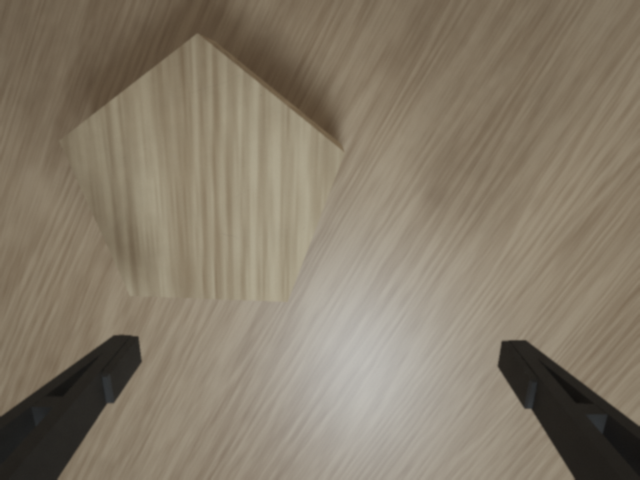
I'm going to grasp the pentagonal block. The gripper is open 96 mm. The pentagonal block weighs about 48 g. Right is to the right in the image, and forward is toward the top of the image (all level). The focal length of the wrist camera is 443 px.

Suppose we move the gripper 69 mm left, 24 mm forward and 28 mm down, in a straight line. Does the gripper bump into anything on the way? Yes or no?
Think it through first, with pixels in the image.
Path of the gripper's tip: [319, 350] to [99, 235]
Height above the table: 40 mm to 12 mm
After 59 mm, a finger hits the pentagonal block at [306, 251].
Answer: Yes

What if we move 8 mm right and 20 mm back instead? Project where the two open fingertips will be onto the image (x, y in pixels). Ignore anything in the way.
[179, 410] and [519, 415]

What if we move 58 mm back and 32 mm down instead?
[193, 434] and [447, 437]

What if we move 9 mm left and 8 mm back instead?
[111, 373] and [461, 378]

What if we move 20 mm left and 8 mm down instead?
[82, 332] and [417, 336]

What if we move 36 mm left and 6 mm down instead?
[23, 336] and [363, 340]
